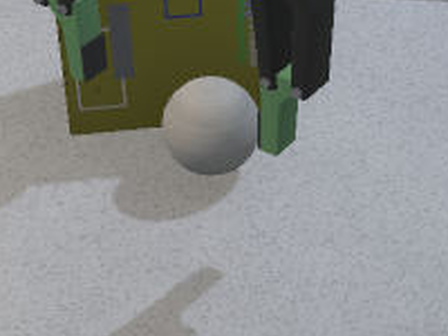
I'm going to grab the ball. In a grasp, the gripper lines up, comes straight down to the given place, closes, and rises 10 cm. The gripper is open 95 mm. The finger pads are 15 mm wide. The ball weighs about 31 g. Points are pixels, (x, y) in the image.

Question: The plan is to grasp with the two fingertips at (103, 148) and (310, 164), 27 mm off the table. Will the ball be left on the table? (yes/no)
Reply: yes
